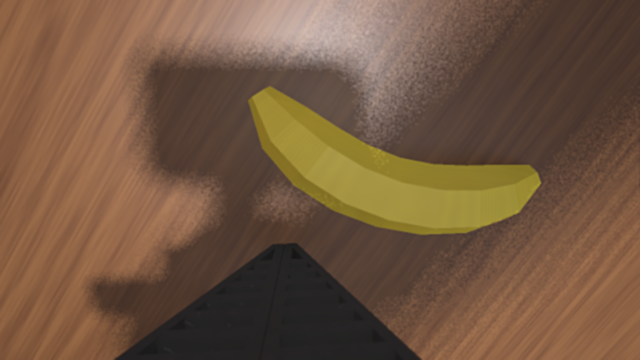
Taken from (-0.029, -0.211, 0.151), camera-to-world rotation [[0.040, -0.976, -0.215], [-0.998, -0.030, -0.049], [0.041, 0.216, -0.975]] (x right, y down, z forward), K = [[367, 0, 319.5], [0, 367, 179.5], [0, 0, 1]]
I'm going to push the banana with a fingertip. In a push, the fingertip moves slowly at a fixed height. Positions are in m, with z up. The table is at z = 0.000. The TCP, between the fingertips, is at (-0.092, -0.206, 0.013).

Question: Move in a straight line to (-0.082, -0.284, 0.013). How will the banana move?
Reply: It slides along with almost no turn.
